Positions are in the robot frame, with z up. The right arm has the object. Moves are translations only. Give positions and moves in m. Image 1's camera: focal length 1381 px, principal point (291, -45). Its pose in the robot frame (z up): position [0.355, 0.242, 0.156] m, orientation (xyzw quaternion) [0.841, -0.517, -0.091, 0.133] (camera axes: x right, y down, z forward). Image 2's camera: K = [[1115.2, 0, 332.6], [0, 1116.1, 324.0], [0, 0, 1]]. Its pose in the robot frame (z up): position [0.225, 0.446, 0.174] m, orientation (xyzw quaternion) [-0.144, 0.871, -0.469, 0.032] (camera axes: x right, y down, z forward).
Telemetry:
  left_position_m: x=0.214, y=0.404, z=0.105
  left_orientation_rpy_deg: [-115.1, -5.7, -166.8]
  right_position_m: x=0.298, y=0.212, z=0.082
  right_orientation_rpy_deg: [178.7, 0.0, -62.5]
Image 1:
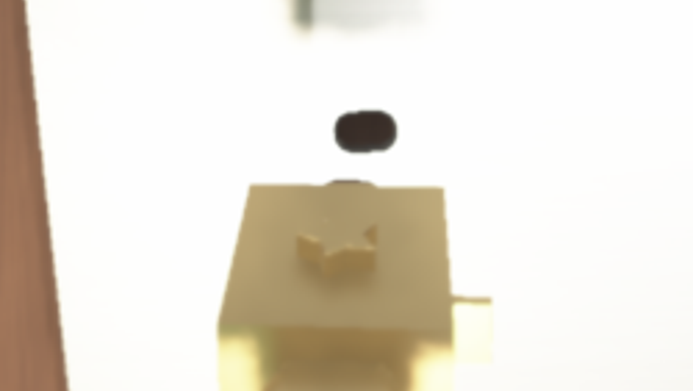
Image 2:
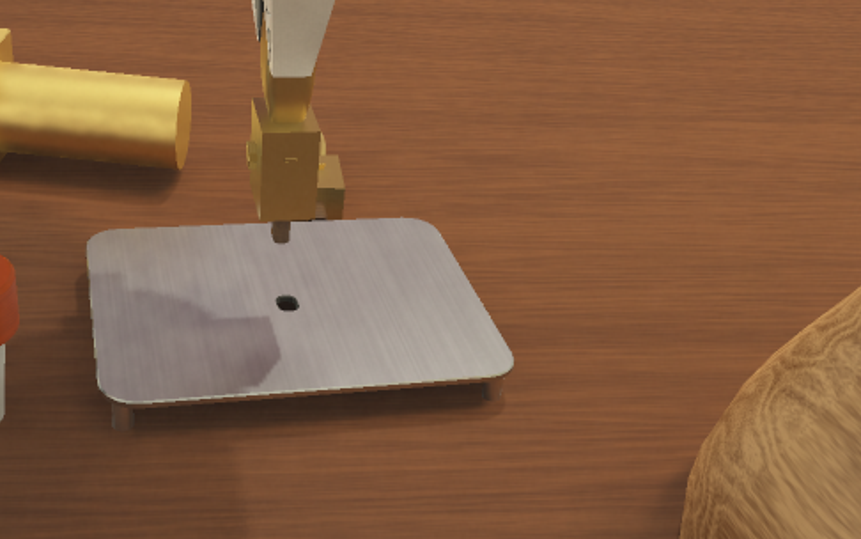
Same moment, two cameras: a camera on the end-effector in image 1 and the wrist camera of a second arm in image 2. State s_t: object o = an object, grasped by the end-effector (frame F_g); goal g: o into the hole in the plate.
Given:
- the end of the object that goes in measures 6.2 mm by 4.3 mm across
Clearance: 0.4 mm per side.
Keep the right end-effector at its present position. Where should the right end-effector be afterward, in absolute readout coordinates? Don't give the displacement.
x=0.298, y=0.212, z=0.082
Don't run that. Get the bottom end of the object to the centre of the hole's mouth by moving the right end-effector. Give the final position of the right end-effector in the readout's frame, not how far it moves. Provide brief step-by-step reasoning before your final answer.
Now at x=0.298, y=0.212, z=0.082
Move by x=-0.002, y=-0.004, z=-0.022
x: 0.298 - 0.002 = 0.296
y: 0.212 - 0.004 = 0.208
z: 0.082 - 0.022 = 0.060
=> x=0.296, y=0.208, z=0.060
